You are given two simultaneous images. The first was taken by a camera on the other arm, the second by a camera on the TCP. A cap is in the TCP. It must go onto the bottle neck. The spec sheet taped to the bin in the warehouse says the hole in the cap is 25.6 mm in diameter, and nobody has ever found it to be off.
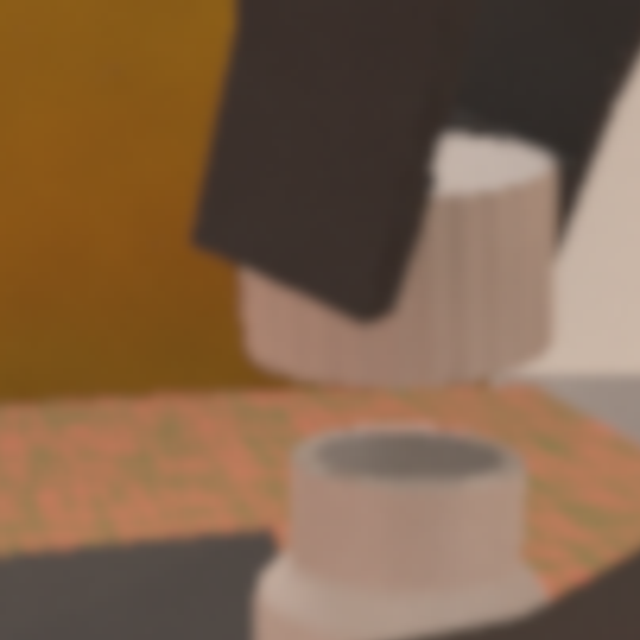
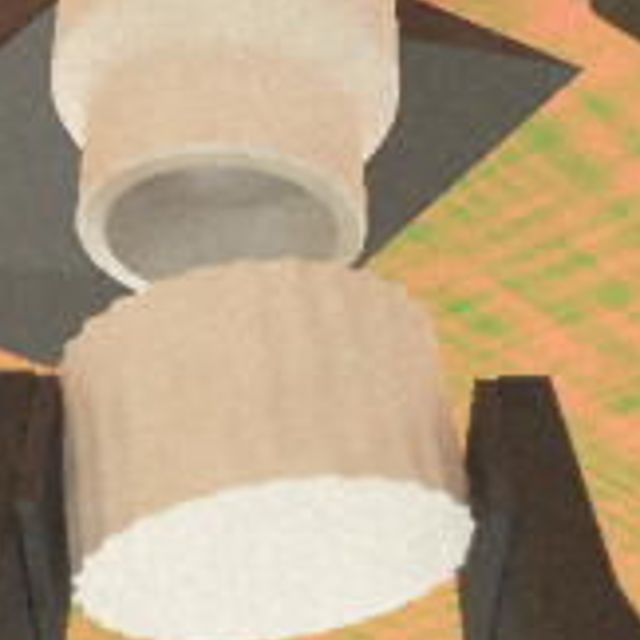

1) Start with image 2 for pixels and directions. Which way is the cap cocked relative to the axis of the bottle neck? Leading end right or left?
left

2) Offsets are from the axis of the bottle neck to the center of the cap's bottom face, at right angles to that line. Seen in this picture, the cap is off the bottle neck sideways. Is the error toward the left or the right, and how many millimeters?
Toward the right, 2.5 mm

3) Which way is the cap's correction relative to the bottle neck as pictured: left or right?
Left
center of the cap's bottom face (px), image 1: (400, 336)
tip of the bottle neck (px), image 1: (408, 453)
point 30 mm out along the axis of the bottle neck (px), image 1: (415, 172)
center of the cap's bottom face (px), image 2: (248, 367)
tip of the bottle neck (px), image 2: (222, 236)
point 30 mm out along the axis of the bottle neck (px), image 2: (212, 556)
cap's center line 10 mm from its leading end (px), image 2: (264, 474)
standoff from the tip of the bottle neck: 13.1 mm
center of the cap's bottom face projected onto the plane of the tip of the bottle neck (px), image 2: (250, 237)
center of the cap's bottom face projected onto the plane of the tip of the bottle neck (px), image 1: (397, 458)

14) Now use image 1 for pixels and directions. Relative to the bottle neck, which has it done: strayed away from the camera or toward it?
toward

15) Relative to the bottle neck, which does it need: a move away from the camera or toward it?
away
